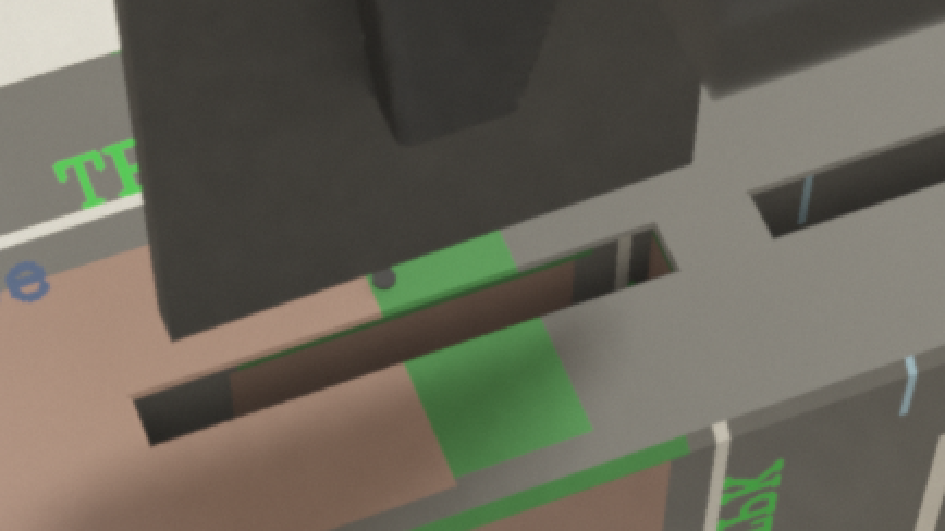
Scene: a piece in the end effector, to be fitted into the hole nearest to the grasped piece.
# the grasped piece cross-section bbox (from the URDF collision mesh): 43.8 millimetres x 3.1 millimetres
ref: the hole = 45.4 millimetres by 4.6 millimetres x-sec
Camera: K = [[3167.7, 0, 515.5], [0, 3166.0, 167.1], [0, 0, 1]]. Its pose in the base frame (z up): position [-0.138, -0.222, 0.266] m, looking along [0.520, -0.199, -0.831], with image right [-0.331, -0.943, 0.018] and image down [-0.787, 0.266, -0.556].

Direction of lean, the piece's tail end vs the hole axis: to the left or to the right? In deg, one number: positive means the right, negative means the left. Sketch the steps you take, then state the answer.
Bottom at [430, 237]
10 mm back along its center line: [429, 166]
If it were straight, that would be at [429, 166]
The difference has a component of 0.0 px to the left
At about 13.22 px/mm, that's 0.0 / 13.22 = 0.0 mm
Its tail end leans asin(0.0 / 10) = 0° that way
So: 0
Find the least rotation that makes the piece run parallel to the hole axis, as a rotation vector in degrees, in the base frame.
[0, 0, 0]
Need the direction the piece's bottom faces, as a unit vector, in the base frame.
[0.00, 0.00, -1.00]
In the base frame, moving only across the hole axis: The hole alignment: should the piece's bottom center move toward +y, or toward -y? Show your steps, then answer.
Move to the right ≈ -1.9 mm, along [-0.30, -0.95, 0.00]
Move away from the viewer ≈ -1.5 mm, along [0.95, -0.30, 0.00]
y: -1.9 × -0.95 + -1.5 × -0.3 = 2.3 mm
So: +y
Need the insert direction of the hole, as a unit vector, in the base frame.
[0.00, 0.00, -1.00]
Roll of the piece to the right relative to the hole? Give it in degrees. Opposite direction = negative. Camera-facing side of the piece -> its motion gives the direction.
1
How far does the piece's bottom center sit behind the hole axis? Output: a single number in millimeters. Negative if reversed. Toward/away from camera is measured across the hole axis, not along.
1.5
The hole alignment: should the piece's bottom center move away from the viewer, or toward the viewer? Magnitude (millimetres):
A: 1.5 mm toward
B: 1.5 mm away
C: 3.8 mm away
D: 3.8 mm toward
A
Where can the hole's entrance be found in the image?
[407, 332]
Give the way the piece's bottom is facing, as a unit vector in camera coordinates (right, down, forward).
[-0.02, 0.56, 0.83]
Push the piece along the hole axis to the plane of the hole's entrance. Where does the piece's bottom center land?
[430, 316]
